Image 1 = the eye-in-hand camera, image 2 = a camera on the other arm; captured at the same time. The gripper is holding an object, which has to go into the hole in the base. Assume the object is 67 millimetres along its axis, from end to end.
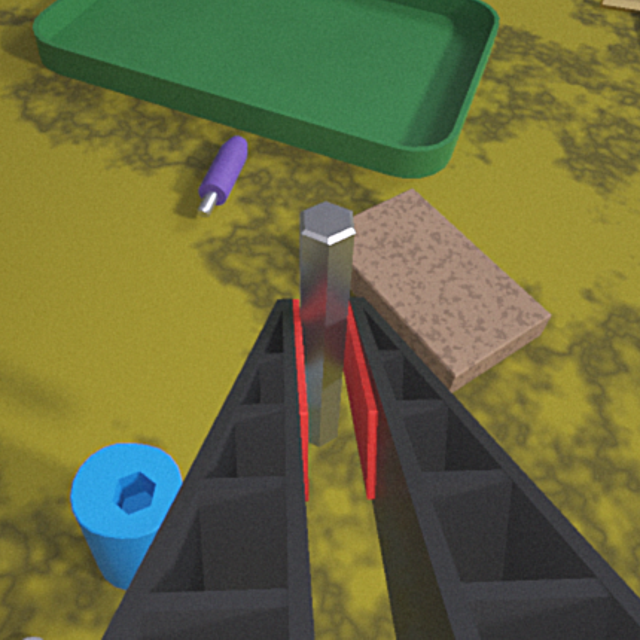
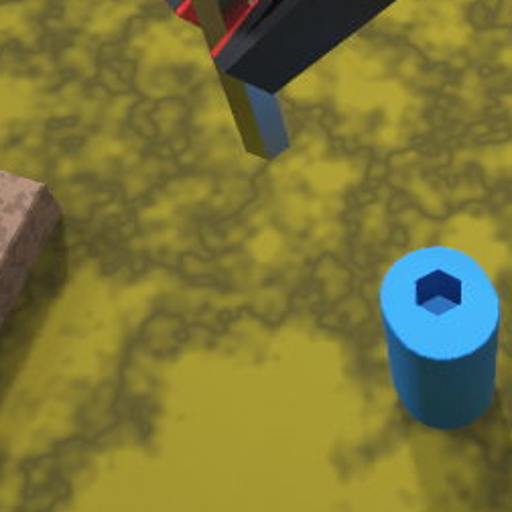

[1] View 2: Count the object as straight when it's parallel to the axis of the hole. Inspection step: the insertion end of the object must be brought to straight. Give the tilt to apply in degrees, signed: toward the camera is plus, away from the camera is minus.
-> 4°
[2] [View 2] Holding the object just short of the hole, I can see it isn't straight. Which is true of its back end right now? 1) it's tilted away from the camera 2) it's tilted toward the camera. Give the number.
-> 2
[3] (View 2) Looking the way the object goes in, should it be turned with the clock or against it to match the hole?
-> With it
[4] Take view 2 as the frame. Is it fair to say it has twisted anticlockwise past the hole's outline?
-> Yes
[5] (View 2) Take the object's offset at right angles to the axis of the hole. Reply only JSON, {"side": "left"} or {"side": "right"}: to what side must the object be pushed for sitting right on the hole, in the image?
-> {"side": "right"}
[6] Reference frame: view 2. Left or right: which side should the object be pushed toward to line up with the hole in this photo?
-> right
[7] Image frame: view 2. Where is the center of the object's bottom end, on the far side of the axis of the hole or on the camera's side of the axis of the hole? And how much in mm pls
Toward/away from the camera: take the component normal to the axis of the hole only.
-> far side, 32.7 mm
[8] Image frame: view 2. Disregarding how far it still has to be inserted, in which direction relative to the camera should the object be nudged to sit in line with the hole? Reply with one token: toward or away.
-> toward
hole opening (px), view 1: x=134, y=492
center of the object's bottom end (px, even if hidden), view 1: x=317, y=428
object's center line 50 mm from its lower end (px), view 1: x=324, y=287
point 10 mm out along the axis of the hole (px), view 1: x=129, y=474
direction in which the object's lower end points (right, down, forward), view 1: [0.00, 0.70, 0.72]
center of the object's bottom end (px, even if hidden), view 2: x=267, y=139
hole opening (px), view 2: x=438, y=292
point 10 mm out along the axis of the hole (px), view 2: x=437, y=268
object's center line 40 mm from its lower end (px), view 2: x=226, y=10
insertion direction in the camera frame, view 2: [0.00, 0.33, 0.95]
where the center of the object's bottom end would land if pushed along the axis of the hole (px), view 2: x=277, y=173
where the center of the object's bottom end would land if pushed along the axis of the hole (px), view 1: x=313, y=452
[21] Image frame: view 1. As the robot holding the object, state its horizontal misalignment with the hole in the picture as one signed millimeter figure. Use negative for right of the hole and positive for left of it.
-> -42.1 mm
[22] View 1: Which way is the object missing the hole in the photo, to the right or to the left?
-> It's missing it to the right.
